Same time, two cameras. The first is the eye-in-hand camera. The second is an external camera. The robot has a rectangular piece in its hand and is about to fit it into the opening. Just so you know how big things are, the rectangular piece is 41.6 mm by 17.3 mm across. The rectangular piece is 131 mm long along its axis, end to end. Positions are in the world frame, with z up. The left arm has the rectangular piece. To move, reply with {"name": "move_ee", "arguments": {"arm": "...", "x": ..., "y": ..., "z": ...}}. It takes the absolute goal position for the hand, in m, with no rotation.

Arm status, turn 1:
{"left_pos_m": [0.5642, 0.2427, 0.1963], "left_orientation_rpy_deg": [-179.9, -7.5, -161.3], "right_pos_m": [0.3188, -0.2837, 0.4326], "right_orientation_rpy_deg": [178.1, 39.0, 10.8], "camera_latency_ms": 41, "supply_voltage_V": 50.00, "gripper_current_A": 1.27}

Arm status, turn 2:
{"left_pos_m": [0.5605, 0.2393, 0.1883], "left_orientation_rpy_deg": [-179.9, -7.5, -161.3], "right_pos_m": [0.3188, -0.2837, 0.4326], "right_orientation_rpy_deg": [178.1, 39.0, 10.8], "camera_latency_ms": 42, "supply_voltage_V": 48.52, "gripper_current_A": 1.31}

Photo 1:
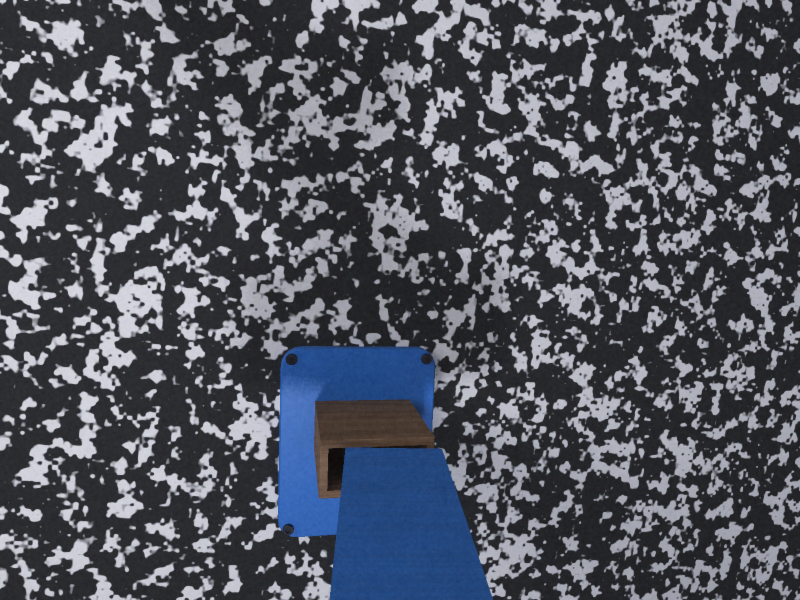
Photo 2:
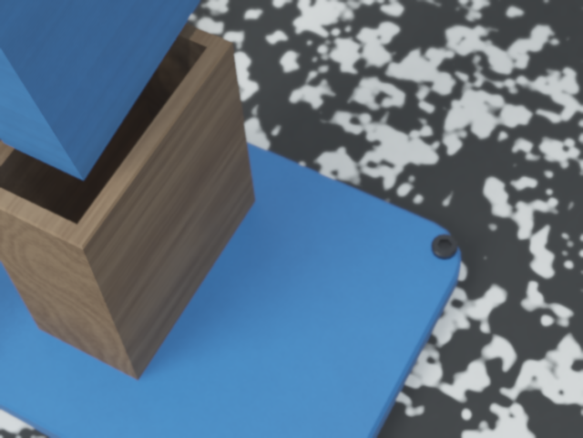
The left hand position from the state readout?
[0.5605, 0.2393, 0.1883]
